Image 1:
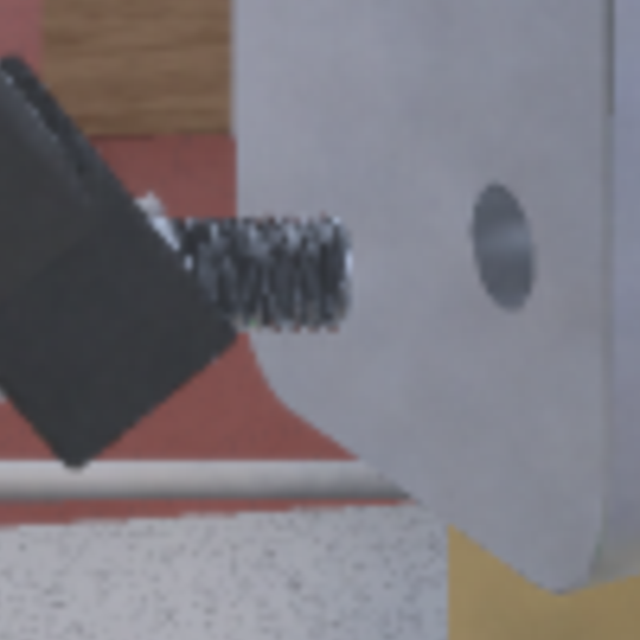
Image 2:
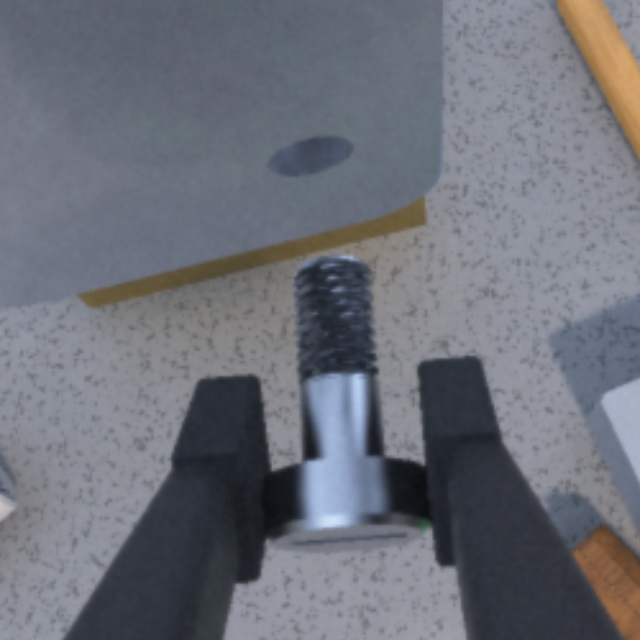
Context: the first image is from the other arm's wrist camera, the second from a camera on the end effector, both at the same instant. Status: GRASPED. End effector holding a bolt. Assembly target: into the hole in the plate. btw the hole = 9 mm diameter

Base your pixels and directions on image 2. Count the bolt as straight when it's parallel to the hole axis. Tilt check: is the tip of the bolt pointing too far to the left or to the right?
right
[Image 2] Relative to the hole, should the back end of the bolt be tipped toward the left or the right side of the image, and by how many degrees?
Toward the right side, 9 degrees
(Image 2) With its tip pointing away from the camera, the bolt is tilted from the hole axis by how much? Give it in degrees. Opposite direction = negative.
6
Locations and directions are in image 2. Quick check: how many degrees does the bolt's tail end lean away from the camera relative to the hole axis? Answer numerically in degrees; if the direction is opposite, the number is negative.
-6
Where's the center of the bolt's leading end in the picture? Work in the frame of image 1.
(337, 273)
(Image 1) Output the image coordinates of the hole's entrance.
(502, 247)
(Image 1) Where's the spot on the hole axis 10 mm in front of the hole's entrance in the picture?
(374, 270)
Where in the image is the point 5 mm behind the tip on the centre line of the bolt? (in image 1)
(265, 274)
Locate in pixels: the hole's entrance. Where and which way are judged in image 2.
(311, 156)
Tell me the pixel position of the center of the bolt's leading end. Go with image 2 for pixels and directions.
(332, 270)
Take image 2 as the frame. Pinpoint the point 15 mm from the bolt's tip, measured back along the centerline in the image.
(341, 416)
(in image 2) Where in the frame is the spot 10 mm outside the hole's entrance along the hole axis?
(333, 246)
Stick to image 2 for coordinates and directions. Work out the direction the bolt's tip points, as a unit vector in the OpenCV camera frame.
[-0.07, -0.91, 0.41]
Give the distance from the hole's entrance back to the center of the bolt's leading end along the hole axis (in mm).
12.5
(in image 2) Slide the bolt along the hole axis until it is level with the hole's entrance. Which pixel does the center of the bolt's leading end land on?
(304, 158)
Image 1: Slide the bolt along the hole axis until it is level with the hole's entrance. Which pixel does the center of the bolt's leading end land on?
(497, 244)
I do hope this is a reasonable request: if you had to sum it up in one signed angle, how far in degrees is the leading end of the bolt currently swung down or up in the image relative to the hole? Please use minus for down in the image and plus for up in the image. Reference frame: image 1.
-9°
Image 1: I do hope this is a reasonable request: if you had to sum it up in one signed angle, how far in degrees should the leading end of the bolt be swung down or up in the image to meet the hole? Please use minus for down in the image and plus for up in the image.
+9°
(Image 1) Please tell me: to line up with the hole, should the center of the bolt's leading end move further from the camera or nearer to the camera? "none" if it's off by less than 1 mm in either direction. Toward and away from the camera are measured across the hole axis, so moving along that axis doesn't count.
none
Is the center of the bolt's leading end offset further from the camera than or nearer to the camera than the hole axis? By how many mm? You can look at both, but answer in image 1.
0.6 mm further
